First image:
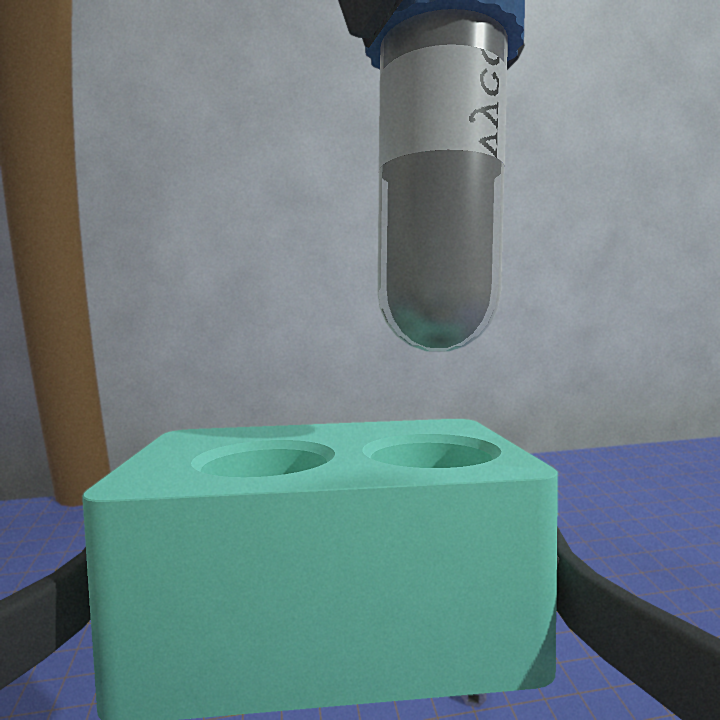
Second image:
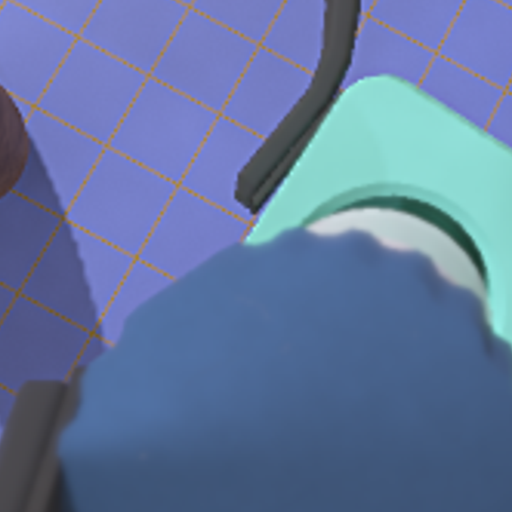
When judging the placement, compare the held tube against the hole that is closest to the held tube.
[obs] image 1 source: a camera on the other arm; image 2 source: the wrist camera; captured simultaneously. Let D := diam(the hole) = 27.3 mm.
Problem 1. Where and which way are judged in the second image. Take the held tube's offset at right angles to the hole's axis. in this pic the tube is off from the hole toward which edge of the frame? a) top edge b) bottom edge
a
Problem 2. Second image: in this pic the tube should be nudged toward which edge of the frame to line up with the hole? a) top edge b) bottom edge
b
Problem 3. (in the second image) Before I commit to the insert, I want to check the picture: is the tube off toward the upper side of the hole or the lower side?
It's off toward the upper side in the picture.
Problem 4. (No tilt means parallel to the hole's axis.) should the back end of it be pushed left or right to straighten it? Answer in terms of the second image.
right
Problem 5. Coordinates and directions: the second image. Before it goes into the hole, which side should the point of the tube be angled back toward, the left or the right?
It should be angled back toward the left.
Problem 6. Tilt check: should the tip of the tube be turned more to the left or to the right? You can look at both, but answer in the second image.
left
